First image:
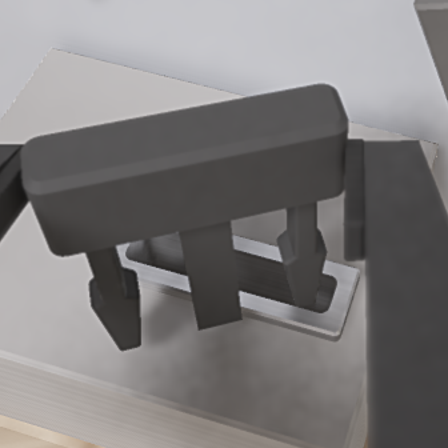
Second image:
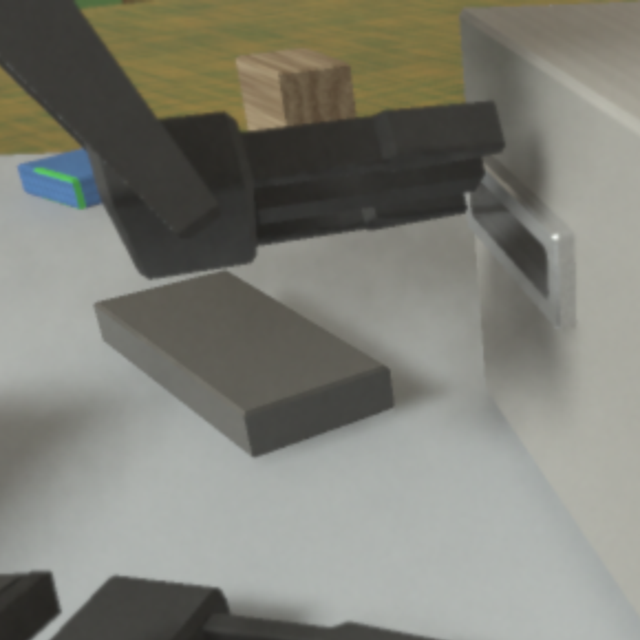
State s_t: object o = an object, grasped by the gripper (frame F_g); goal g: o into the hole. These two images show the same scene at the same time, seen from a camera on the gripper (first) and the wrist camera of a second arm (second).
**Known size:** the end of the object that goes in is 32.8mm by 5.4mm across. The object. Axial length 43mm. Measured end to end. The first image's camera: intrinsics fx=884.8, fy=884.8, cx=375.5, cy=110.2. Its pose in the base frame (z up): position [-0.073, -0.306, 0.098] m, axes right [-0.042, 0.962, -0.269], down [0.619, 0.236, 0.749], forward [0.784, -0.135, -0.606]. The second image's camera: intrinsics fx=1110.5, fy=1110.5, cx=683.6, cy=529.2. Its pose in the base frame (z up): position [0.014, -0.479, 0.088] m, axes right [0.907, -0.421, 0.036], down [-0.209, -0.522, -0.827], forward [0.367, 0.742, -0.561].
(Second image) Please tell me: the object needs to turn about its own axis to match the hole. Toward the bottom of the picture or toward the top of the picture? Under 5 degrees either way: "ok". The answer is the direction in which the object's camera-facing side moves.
Down
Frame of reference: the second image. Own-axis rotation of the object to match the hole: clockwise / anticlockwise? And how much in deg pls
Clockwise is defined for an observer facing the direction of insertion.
Clockwise, 32.9 degrees
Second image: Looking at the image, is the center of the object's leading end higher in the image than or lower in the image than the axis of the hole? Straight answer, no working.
Higher
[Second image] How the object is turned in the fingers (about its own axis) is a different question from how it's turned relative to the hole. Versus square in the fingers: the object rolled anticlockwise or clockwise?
Anticlockwise
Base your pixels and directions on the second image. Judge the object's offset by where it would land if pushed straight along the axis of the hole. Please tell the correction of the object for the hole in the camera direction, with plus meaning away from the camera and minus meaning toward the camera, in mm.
+1 mm
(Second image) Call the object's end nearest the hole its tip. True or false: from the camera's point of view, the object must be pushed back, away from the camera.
True
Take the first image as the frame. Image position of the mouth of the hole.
(230, 267)
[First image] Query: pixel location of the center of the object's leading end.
(217, 311)
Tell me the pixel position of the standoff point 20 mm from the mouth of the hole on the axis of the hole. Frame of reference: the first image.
(218, 199)
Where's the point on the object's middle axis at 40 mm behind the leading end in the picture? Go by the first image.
(190, 143)
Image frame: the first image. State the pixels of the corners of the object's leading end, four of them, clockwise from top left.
(114, 319), (308, 273), (317, 302), (119, 352)
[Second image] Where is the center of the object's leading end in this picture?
(477, 162)
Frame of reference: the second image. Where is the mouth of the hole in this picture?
(505, 230)
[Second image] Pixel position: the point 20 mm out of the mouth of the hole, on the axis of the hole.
(350, 248)
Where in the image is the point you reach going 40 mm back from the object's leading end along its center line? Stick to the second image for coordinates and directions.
(138, 211)
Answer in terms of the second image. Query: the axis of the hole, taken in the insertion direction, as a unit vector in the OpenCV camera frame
[0.91, -0.21, 0.37]
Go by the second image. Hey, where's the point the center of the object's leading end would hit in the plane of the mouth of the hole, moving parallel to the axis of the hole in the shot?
(498, 160)
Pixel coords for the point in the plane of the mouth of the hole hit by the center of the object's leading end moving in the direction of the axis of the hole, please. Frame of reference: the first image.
(219, 318)
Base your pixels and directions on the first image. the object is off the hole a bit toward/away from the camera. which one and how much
toward, 8 mm
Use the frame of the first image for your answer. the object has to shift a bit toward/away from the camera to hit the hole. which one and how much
away, 8 mm
